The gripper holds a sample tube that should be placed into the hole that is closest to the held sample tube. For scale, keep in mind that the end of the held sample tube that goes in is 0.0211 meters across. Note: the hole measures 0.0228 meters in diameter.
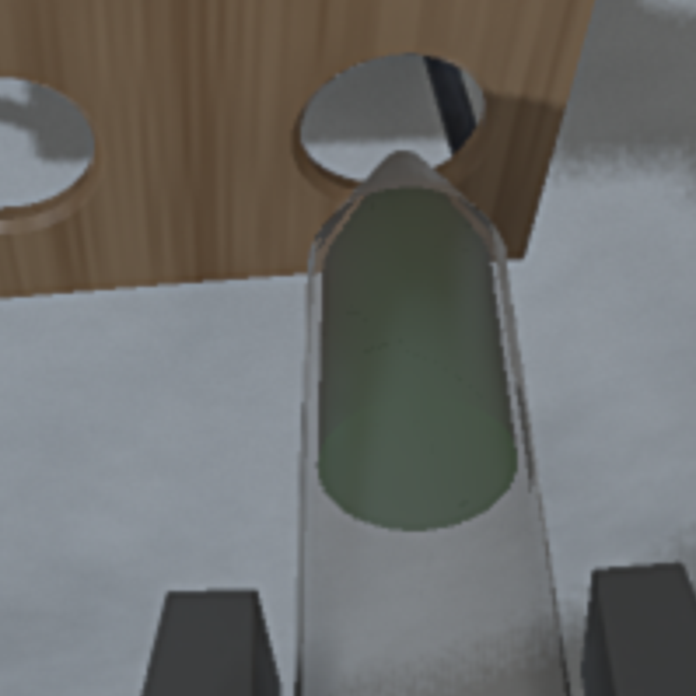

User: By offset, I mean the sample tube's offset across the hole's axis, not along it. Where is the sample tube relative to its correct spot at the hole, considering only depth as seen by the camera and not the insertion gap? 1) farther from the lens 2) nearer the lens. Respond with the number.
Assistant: 1

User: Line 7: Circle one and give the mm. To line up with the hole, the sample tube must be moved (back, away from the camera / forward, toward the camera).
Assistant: Forward, toward the camera, 1.1 mm

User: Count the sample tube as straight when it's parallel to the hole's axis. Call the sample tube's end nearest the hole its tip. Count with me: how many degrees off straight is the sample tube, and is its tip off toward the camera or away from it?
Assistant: 13 degrees, away from the camera.

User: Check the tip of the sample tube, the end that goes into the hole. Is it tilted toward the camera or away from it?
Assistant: Away from it

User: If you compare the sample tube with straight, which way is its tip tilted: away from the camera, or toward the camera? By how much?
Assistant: Away from the camera, 13 degrees

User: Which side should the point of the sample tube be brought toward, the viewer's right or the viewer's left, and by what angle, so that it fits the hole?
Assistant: The viewer's left, 6°

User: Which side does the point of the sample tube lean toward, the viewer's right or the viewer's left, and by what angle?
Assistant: The viewer's right, 6°
